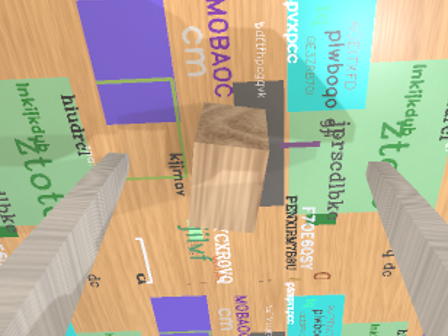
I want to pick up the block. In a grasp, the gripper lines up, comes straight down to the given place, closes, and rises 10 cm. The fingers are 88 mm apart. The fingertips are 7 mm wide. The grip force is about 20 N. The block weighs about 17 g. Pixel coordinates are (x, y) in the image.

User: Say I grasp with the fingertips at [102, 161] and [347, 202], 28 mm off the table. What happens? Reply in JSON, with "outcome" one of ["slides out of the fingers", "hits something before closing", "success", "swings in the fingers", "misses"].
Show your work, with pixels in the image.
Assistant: Way in: clear.
The fingers overlap it by 4 mm from their tips.
Width at the pads: 24 mm
Once gripped, the pads press on it head-on.
Weight: about 17 g
Center of mass: [228, 165], 1 mm horizontally from the middle of where it's gripped
The pads can hold that.
Answer: {"outcome": "success"}
